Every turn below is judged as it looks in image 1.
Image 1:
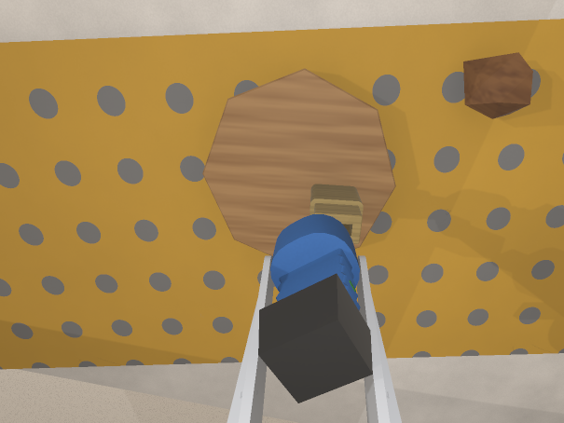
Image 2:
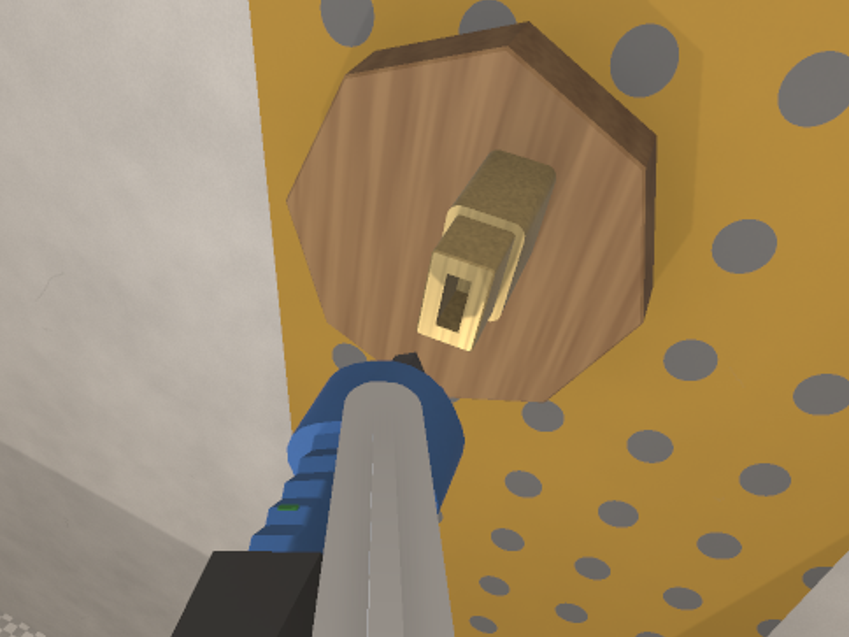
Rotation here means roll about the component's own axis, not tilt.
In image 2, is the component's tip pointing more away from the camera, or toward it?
away
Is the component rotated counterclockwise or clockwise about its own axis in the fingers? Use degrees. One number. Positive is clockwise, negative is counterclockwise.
-28
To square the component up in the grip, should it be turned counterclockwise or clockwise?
clockwise
